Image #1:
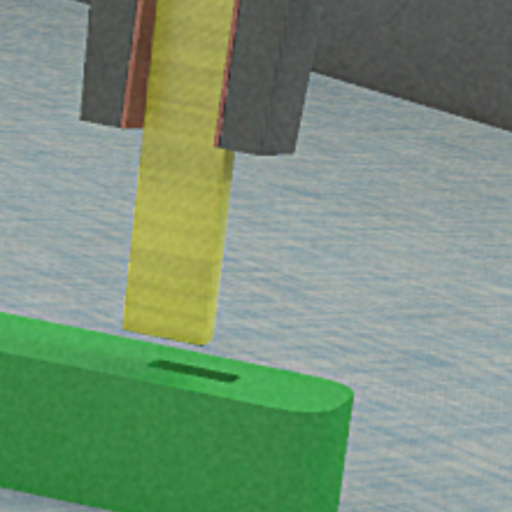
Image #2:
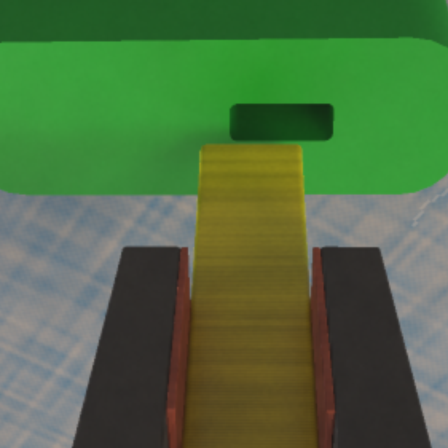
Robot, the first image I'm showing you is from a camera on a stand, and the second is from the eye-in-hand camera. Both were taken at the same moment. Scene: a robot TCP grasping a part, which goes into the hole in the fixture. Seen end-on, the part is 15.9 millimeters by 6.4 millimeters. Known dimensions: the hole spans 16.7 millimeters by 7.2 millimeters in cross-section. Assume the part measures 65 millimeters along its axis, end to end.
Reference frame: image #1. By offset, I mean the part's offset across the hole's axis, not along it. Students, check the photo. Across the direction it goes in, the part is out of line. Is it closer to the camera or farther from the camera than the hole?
Closer
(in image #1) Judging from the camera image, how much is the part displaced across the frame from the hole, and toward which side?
5.6 mm toward the left
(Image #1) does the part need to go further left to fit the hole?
no
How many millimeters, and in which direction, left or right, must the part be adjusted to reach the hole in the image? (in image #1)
5.6 mm, right
